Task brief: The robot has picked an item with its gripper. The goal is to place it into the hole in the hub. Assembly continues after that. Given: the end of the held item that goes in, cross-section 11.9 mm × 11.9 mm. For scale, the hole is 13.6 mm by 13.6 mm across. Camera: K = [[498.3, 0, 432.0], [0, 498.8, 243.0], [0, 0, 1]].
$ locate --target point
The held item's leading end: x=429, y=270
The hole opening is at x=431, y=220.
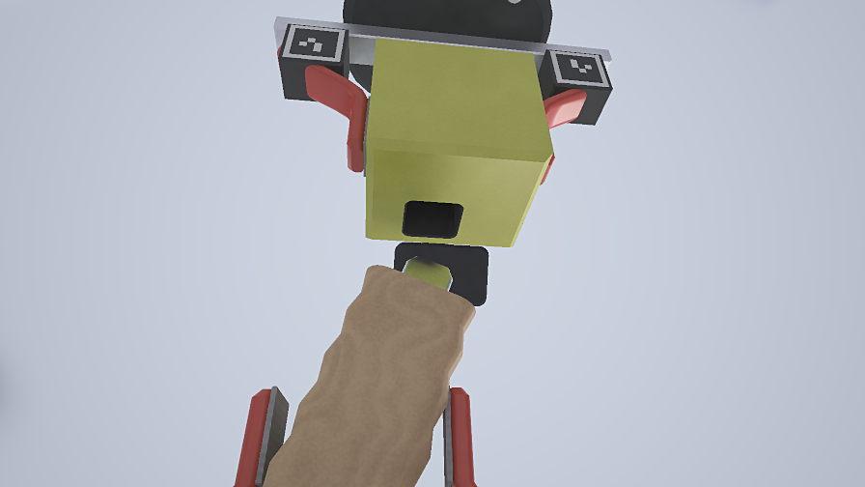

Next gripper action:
Tilt the item's tail end 19 degrees right and 3 degrees to the far side, pivoting on its tip. Roll it 6 degrees counterclockwise, as seen from its tail end. Shift the item 1 mm right and 7 mm to the near side. Then push it straight in.

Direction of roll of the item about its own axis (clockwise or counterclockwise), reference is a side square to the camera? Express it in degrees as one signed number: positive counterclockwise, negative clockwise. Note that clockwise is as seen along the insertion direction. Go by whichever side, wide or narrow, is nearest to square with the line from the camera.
0

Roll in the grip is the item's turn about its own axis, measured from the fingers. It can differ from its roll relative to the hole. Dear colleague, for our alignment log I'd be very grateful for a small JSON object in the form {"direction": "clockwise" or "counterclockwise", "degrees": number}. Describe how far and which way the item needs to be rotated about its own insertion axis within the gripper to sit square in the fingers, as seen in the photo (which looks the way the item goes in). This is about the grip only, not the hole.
{"direction": "counterclockwise", "degrees": 12}

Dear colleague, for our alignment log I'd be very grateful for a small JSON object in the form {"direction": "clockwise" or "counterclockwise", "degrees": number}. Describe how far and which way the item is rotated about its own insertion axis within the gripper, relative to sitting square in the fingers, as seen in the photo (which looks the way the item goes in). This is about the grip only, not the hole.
{"direction": "clockwise", "degrees": 12}

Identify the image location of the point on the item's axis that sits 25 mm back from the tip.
x=394, y=357

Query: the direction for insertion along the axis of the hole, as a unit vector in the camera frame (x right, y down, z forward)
[-0.01, -0.81, 0.58]

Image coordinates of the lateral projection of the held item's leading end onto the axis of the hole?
x=432, y=255

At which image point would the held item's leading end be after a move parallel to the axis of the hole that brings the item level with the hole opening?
x=429, y=236
